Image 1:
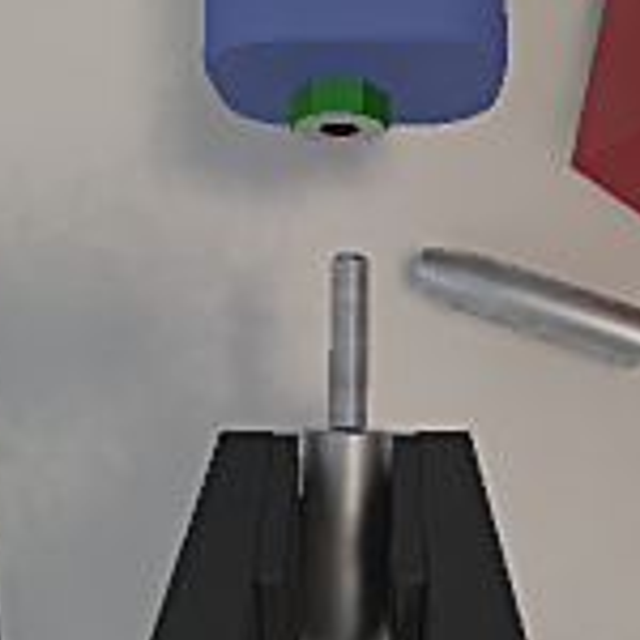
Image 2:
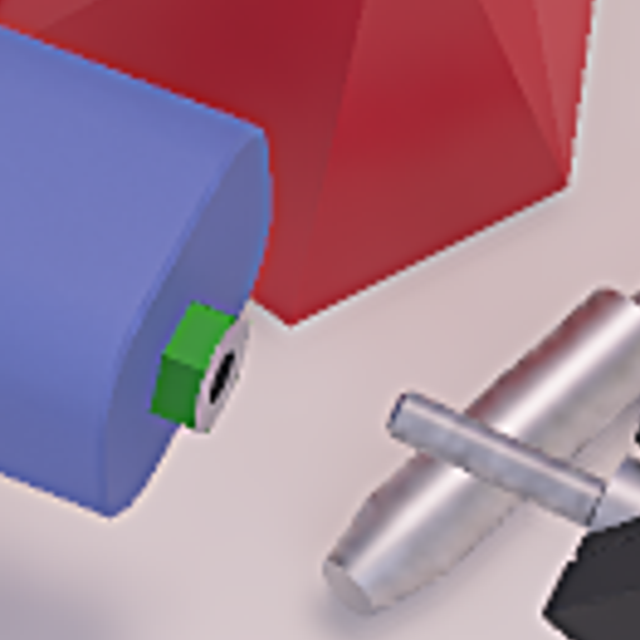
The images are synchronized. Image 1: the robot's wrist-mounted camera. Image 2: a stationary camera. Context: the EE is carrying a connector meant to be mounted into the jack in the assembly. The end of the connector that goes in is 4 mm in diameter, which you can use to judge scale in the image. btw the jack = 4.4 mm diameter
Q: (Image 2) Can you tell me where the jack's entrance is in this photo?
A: (221, 376)
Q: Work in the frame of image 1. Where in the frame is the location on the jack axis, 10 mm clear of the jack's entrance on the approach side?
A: (338, 220)
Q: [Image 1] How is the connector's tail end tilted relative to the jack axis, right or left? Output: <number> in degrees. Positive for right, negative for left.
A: 0
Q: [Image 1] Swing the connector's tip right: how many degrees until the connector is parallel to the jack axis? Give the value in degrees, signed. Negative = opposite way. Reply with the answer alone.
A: 0
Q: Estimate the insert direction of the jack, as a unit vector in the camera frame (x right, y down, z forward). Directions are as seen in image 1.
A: [0.01, -0.99, 0.11]
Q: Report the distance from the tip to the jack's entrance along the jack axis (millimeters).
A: 14.3
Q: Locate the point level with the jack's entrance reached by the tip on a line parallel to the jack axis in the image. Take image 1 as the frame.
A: (351, 120)
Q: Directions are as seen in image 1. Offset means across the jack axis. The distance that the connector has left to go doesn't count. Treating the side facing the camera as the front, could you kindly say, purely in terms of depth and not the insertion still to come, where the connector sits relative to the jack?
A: In front of it
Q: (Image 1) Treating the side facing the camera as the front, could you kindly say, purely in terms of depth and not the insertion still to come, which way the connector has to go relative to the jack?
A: Toward the back
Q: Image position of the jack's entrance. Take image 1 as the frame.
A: (339, 129)
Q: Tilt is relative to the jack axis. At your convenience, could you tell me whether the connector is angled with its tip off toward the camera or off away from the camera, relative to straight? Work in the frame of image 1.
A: Toward
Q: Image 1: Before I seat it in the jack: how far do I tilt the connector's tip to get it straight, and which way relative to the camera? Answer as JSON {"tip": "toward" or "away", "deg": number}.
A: {"tip": "away", "deg": 5}
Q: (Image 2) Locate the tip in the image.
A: (394, 410)
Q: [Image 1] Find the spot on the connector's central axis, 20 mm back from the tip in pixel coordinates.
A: (347, 450)
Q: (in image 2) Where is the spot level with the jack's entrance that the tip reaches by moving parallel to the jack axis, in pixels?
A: (228, 344)
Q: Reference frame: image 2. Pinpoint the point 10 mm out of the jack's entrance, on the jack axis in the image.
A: (337, 422)
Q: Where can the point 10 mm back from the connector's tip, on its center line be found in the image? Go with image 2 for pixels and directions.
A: (510, 464)
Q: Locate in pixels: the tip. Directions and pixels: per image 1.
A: (350, 255)
